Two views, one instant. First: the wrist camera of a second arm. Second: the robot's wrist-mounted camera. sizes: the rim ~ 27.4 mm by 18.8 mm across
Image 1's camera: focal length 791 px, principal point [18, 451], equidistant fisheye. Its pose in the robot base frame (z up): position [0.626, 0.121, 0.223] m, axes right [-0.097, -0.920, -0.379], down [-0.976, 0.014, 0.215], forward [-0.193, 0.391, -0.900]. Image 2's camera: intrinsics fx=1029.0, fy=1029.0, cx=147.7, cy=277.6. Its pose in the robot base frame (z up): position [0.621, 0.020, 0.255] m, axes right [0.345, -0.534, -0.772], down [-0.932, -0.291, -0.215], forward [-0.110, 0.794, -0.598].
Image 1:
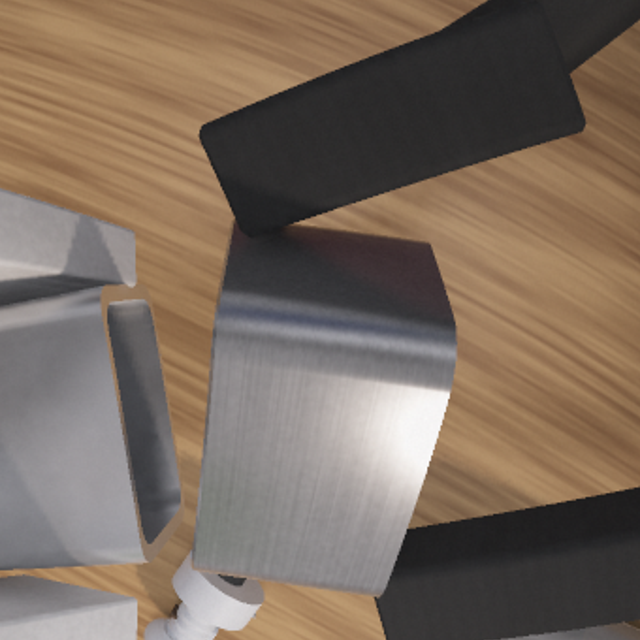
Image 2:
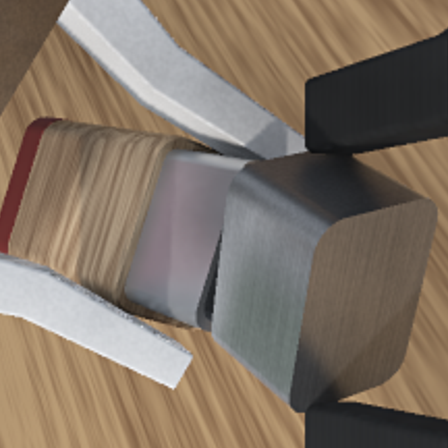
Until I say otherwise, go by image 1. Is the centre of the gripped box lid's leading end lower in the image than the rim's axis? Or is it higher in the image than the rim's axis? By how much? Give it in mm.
Higher, 1.0 mm
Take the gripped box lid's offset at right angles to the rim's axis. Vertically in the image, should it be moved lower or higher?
Lower
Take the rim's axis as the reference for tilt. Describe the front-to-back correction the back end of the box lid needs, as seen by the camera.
Leaning toward the camera
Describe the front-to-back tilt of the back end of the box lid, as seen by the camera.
Leaning away from the camera
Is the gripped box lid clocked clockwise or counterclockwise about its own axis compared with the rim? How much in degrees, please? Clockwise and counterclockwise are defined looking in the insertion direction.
Counterclockwise, 27 degrees
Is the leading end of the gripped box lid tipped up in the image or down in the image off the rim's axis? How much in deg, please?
Up, 14 degrees
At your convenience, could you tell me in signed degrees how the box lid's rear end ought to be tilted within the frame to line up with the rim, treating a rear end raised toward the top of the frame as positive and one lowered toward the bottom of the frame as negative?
+14°
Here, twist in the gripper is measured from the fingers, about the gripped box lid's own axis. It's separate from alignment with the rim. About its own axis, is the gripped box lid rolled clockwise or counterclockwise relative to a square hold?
Counterclockwise
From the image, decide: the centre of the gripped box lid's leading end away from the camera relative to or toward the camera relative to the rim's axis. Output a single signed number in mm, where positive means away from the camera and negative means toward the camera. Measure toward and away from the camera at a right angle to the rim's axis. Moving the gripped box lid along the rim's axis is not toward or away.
-5.0
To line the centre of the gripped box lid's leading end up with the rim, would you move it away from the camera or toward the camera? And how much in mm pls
Away, 5.0 mm
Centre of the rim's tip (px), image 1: [148, 415]
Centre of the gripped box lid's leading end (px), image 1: [214, 396]
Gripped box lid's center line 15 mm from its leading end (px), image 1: [369, 417]
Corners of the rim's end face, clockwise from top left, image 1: [96, 285], [148, 283], [186, 515], [144, 570]
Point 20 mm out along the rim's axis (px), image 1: [340, 391]
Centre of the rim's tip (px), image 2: [262, 256]
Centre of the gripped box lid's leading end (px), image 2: [277, 247]
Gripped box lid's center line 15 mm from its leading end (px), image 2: [344, 295]
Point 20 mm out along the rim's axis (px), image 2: [352, 281]
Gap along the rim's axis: 8.2 mm
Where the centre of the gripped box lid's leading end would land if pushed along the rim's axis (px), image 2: [243, 238]
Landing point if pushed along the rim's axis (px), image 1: [132, 406]
